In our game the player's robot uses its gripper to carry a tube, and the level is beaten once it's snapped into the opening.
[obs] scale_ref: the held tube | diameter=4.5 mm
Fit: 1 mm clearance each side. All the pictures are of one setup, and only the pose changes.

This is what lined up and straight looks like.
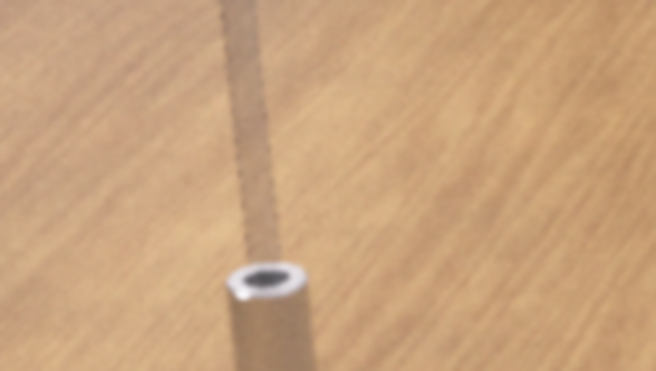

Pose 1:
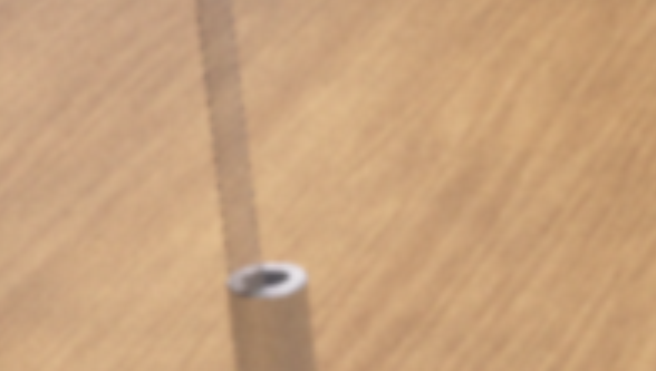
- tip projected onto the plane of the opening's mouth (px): (247, 288)
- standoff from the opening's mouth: 0.2 mm

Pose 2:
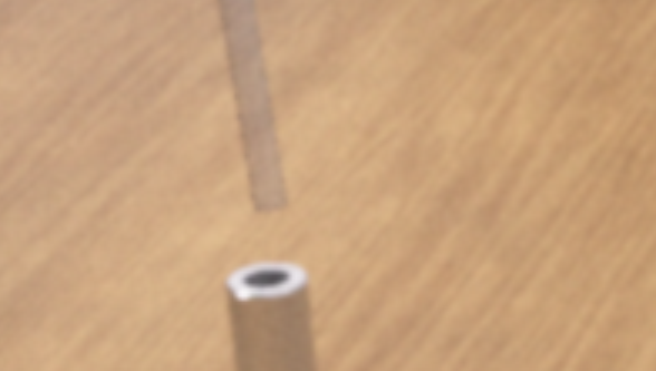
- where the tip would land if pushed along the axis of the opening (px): (278, 277)
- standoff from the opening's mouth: 9.8 mm
